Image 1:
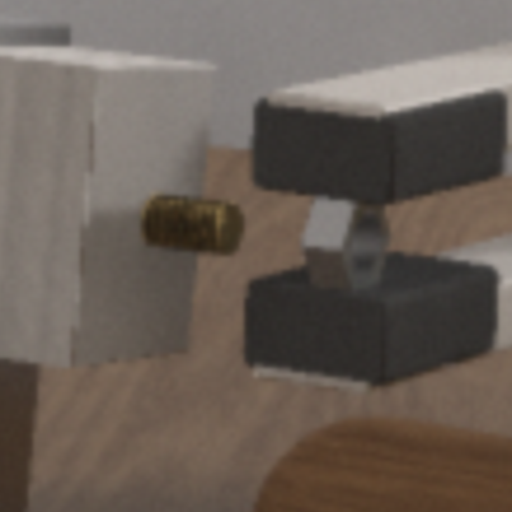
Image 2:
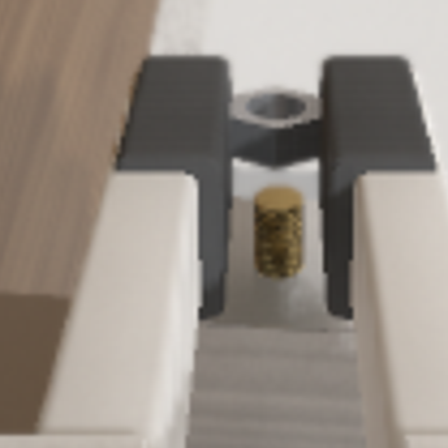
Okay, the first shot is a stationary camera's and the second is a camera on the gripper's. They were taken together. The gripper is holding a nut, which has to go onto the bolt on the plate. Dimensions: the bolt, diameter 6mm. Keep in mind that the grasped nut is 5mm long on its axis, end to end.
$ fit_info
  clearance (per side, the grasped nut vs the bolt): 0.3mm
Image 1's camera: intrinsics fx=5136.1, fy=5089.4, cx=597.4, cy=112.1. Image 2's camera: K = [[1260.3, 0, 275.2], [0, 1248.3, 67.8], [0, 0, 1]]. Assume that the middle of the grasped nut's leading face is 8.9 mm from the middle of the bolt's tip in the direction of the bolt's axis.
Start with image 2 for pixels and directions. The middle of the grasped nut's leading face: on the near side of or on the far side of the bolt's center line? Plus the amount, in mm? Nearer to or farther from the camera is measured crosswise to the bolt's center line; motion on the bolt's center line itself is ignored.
Near side, 4.1 mm

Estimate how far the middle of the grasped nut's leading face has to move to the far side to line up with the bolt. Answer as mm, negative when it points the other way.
4.1

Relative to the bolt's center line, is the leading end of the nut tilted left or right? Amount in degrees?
Left, 1.0°

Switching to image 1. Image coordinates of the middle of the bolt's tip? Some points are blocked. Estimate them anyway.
(232, 229)

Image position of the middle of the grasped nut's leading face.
(324, 237)

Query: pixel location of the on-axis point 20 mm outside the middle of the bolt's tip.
(402, 252)

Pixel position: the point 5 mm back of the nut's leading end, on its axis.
(365, 243)

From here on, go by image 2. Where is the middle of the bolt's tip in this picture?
(278, 197)

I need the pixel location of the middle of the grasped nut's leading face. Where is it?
(275, 148)

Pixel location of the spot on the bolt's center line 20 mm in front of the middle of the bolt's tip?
(277, 41)

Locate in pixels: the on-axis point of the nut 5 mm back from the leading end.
(275, 107)

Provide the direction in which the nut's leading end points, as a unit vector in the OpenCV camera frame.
[-0.01, 0.92, 0.39]

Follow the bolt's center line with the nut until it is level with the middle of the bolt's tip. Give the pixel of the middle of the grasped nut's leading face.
(275, 216)

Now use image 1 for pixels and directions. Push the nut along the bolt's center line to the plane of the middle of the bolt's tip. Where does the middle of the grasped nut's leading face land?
(249, 227)
